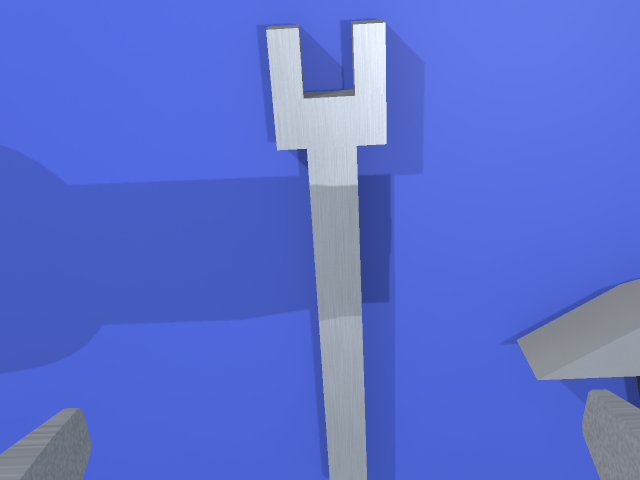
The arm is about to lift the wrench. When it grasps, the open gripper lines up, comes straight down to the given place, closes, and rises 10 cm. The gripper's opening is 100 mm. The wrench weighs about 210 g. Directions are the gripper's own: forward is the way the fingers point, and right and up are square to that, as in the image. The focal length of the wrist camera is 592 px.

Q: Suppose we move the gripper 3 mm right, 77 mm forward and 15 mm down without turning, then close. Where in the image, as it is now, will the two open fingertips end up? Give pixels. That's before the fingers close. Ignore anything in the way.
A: (188, 293) and (492, 281)

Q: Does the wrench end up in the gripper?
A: No

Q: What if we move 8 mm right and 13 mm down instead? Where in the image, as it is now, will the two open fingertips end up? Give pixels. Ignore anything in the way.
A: (139, 473) and (615, 456)
